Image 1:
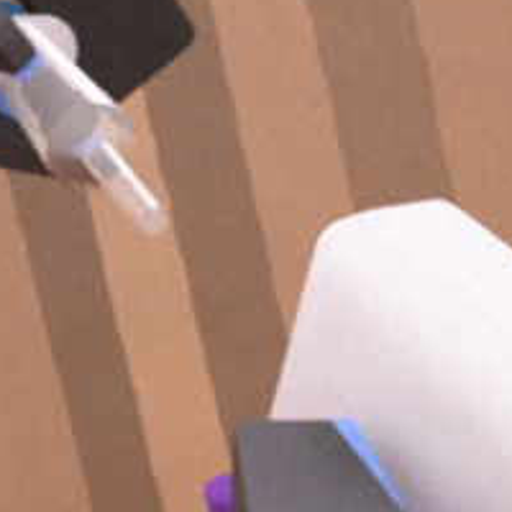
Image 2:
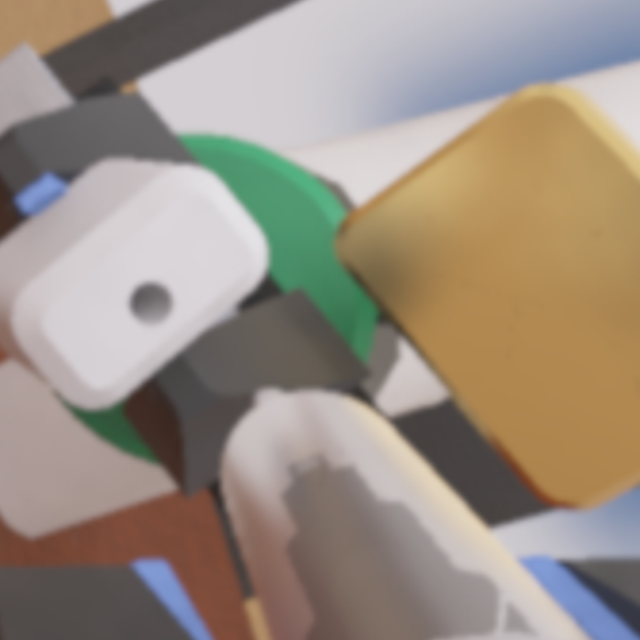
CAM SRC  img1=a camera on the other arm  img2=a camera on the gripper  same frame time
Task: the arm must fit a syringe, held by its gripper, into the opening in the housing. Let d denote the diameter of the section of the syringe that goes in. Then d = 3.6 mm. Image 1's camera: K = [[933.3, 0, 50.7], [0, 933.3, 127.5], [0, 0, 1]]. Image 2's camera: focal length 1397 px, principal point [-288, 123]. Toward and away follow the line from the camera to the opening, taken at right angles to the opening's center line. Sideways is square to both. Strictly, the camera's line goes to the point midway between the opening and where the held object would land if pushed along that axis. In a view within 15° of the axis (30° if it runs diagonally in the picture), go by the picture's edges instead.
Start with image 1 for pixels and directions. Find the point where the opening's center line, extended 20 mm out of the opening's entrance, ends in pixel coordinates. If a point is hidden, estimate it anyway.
[208, 197]
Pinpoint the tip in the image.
[152, 221]
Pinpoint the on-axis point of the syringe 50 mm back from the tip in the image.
[49, 96]
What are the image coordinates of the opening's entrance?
[330, 324]
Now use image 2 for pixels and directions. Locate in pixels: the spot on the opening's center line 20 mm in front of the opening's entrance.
[233, 336]
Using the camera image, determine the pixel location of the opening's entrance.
[151, 303]
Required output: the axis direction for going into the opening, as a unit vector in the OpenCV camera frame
[-0.01, 0.00, 1.00]
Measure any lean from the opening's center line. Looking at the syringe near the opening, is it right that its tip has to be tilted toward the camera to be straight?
Yes
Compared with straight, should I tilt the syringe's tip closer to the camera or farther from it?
Closer to the camera.
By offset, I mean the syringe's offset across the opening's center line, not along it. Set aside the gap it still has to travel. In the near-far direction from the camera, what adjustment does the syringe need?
Move it nearer the camera.
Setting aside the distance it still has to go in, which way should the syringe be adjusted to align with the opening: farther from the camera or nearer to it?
Nearer
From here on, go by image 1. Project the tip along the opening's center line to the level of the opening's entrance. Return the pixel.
[257, 348]
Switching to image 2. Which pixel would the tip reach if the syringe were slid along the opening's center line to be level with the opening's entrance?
[189, 365]
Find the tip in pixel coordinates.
[271, 406]
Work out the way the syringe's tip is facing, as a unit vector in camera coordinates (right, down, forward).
[0.27, 0.00, 0.96]
